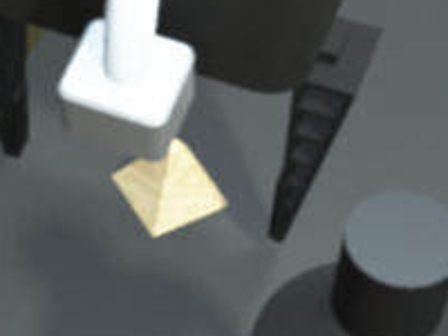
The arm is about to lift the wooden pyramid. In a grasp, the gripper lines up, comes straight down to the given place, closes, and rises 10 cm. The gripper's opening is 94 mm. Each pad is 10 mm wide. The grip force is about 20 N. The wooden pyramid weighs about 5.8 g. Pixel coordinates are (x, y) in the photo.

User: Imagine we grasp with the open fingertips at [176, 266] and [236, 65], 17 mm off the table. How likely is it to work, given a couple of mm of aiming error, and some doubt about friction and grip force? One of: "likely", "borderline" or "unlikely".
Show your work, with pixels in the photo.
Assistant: Way in: clear.
The fingers overlap it by 3 mm from their tips.
They meet a corner or a slope.
That's too steep for friction to hold.
Answer: unlikely
